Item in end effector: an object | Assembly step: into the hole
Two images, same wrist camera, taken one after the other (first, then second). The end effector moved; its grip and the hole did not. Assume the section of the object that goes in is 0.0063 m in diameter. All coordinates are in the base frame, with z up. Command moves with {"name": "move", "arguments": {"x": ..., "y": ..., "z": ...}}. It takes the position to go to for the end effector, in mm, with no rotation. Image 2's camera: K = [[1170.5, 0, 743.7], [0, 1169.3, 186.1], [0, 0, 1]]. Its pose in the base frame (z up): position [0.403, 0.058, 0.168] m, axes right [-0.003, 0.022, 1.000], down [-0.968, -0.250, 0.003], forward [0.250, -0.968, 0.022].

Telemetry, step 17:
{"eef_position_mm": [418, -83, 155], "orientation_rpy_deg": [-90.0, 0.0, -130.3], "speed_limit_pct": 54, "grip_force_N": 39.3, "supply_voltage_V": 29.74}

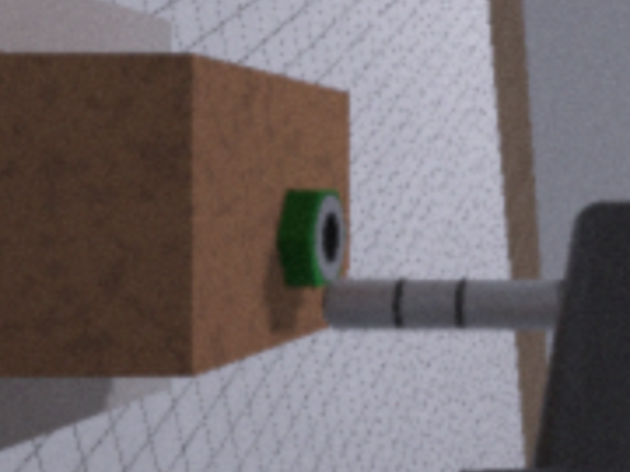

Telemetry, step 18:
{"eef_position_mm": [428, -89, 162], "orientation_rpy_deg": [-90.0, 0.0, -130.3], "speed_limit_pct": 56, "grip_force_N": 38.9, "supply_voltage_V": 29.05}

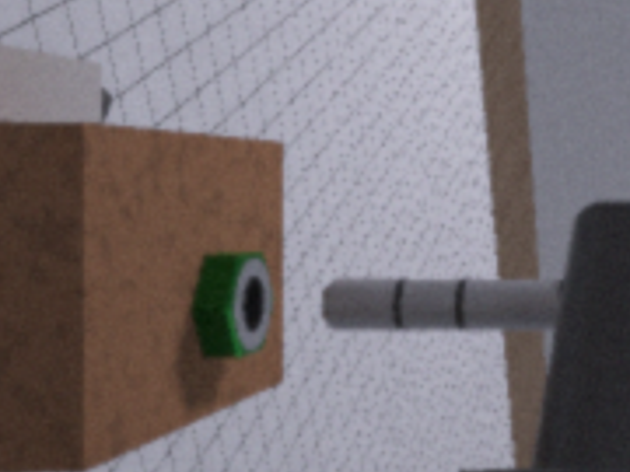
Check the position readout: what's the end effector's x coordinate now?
428
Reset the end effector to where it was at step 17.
{"name": "move", "arguments": {"x": 418, "y": -83, "z": 155}}
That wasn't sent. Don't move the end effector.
{"name": "move", "arguments": {"x": 428, "y": -89, "z": 162}}
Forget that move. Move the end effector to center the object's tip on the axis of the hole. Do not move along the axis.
{"name": "move", "arguments": {"x": 428, "y": -89, "z": 162}}
